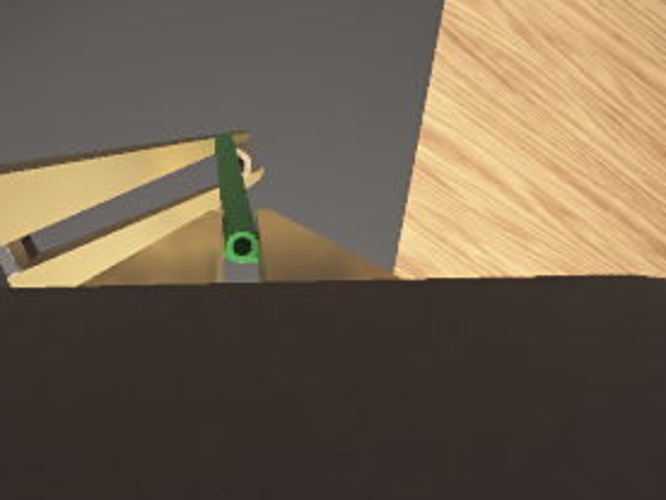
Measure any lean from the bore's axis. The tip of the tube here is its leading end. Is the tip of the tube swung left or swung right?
It's swung left.
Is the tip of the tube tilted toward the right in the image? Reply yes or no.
no
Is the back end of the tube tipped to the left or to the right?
right
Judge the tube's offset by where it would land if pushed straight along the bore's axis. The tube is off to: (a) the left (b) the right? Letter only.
a
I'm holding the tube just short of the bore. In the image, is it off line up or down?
up
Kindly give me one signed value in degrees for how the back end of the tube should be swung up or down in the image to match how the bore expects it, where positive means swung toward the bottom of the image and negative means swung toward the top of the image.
-4°
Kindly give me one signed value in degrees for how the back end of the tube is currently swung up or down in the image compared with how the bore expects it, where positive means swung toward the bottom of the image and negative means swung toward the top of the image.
+4°
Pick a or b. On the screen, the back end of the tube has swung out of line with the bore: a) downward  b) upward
a
